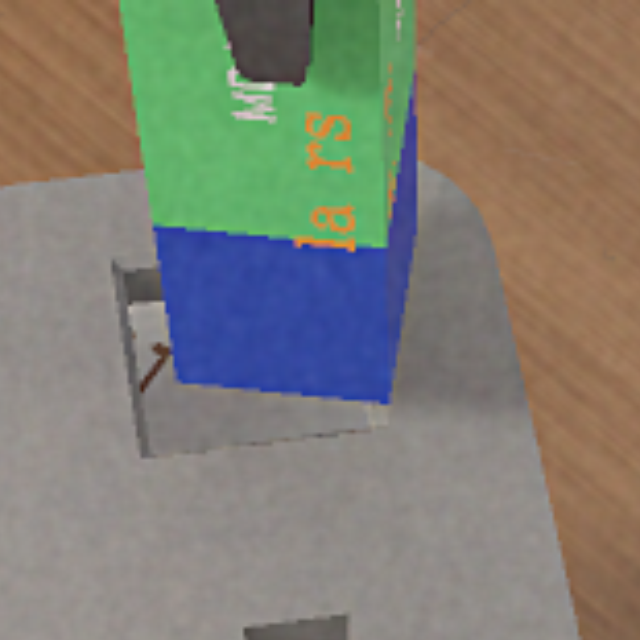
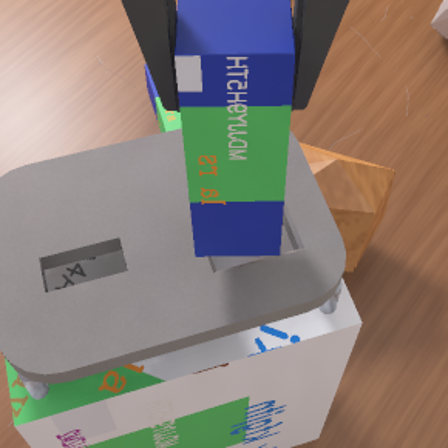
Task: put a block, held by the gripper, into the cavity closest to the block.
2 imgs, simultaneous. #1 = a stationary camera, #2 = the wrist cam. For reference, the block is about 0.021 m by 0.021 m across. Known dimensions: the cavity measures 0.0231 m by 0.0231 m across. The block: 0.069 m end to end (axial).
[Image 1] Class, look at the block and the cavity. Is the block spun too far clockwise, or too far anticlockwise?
clockwise
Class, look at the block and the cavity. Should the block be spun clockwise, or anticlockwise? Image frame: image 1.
anticlockwise
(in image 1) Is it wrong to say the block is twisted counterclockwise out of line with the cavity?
Yes
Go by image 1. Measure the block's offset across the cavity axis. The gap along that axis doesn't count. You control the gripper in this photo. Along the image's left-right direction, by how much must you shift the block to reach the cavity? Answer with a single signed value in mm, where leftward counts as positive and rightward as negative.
+5.2 mm
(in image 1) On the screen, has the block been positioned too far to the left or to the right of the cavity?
It has been positioned too far to the right.
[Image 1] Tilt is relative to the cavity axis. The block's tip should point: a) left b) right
a
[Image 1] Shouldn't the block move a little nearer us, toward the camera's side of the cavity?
No
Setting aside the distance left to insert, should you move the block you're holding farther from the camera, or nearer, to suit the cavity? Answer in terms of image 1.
Farther
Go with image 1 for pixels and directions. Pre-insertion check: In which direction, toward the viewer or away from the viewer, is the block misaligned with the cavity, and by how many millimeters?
Toward the viewer, 3.3 mm
